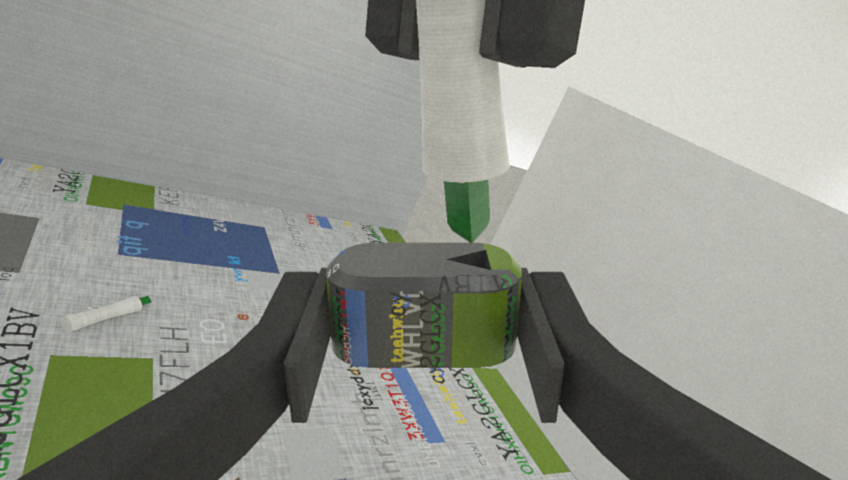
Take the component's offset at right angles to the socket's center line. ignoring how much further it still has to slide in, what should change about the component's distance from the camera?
make it farther

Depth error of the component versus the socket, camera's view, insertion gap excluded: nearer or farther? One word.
nearer

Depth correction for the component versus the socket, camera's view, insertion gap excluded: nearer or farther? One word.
farther

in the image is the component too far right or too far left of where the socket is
too far left

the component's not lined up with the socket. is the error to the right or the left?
to the left

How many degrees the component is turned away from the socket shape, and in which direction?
30.2° clockwise

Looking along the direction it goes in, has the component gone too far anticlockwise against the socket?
No

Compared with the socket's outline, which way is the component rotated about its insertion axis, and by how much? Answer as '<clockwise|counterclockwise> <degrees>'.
clockwise 30.2

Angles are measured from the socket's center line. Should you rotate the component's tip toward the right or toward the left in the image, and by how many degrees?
Toward the left, 5.1°

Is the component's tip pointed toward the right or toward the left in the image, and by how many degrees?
Toward the right, 5.1°

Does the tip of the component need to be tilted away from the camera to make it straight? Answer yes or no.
no

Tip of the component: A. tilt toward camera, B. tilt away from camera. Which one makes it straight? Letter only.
A
